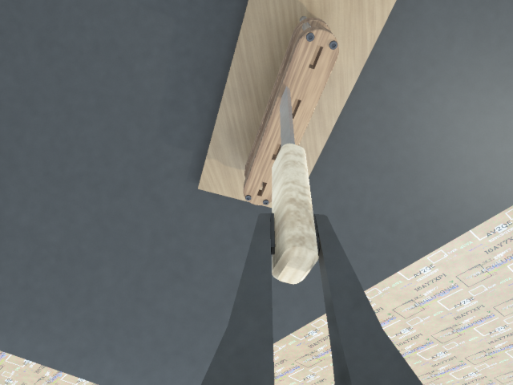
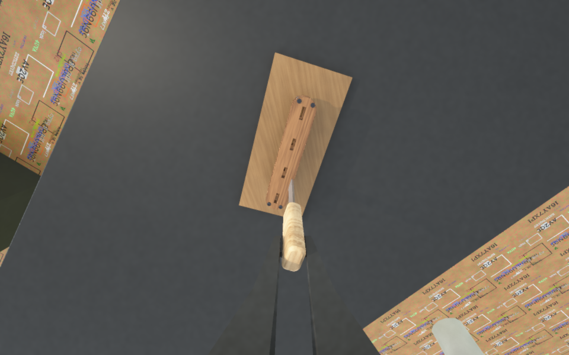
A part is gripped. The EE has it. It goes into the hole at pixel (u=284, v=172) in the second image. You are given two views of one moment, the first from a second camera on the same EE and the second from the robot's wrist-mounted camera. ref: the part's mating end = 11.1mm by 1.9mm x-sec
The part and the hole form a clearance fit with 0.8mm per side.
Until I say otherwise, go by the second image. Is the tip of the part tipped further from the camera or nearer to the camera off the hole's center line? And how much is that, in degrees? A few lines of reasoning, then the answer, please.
If it were straight, the part would be seen about 23° from end-on
It's seen about 20° from end-on
Its rear end leans 23 - 20 = 3° nearer to the camera, so its tip points further from the camera
Answer: Further, 3 degrees
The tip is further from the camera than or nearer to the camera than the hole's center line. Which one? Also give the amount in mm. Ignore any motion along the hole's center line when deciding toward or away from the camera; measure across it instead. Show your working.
The second image: tip at (290, 181), hole at (284, 172)
The first image: tip at (284, 92), hole at (294, 109)
Let g be the gap along the axis, d the offset away from the second image's camera, and s the offset to the right in the second image
s ≈ 7.5 mm
In the second image it looks 9.3 mm out along the axis: 0.36 g + 0.93 d - 0.04 s = 9.3
In the first image it looks -10.6 mm out along the axis: 0.41 g - 0.87 d - 0.26 s = -10.6
Solving: g = 0.4 mm, d = 10.2 mm
Answer: Further, 10.2 mm
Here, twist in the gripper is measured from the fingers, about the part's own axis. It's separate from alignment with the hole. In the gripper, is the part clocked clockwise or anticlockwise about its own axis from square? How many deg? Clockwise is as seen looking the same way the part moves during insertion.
Clockwise, 19 degrees
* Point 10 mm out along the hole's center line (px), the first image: (295, 116)
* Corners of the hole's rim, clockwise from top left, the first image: (295, 98), (301, 100), (293, 118), (288, 117)
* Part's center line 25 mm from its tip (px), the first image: (285, 112)
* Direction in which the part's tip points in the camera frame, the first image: [0.04, -0.64, 0.77]
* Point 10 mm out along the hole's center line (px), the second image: (284, 176)
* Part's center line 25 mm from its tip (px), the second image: (291, 190)
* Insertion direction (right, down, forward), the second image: [0.01, -0.39, 0.92]
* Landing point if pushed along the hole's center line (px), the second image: (290, 181)
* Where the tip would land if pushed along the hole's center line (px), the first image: (284, 92)
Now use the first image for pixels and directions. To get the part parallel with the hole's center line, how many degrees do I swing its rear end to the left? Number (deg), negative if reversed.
-2
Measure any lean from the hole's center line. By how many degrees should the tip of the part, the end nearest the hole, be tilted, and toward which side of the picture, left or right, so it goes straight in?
2° to the left
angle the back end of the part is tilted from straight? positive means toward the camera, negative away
-3°
